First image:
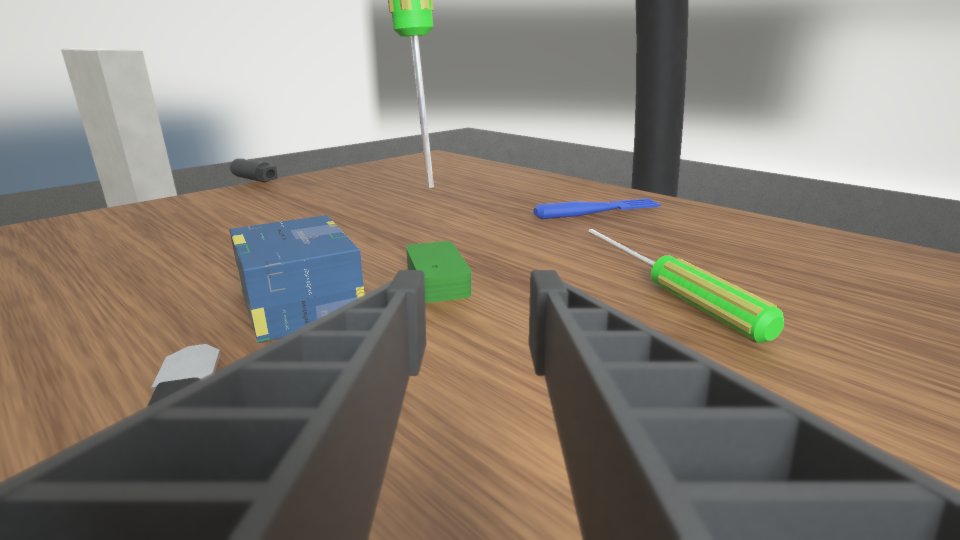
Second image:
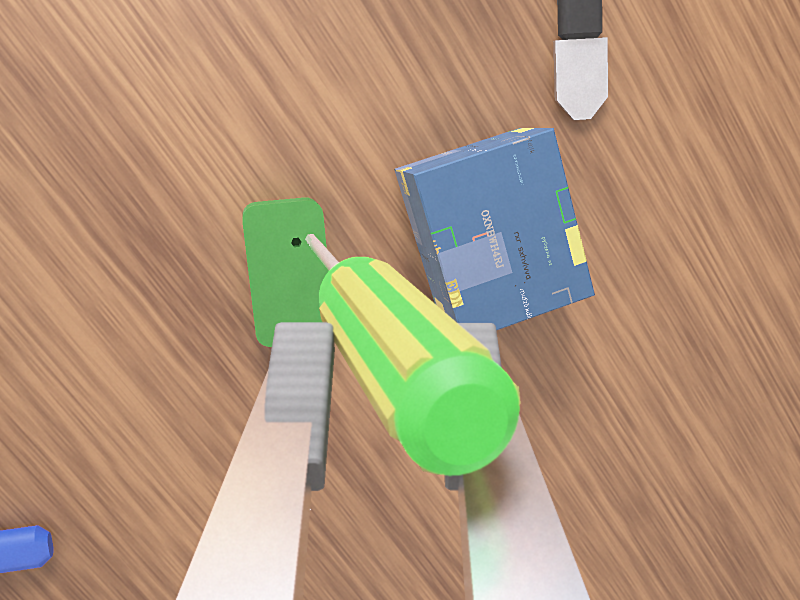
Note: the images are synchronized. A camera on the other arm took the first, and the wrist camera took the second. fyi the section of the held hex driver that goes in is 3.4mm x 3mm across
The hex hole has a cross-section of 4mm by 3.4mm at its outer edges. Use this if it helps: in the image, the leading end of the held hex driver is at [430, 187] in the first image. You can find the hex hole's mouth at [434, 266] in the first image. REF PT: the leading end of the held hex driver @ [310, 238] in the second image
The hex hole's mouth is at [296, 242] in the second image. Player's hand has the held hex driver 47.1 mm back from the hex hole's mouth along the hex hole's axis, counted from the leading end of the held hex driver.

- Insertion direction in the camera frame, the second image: [-0.18, -0.20, 0.96]
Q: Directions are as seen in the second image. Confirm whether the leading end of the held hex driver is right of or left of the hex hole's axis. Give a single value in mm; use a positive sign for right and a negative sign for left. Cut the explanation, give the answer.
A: +1.7
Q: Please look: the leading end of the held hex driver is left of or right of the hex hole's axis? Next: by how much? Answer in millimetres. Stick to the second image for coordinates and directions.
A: 1.7 mm right
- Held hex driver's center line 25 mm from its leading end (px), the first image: [425, 137]
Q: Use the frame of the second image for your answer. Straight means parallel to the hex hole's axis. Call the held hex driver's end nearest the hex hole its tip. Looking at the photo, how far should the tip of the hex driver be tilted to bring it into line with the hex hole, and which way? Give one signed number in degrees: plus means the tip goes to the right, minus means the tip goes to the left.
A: 4°
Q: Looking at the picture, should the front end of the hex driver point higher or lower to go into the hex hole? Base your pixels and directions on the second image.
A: lower
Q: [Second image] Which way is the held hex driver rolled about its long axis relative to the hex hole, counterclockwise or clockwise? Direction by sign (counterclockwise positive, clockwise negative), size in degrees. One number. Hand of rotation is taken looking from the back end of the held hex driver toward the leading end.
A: -3
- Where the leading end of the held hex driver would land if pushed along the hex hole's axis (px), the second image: [300, 221]
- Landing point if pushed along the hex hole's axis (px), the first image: [433, 271]
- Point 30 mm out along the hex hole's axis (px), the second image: [301, 254]
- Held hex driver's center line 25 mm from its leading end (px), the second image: [323, 254]
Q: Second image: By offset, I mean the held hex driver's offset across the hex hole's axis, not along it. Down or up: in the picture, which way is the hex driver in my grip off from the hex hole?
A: up
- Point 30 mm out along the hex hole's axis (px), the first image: [433, 215]
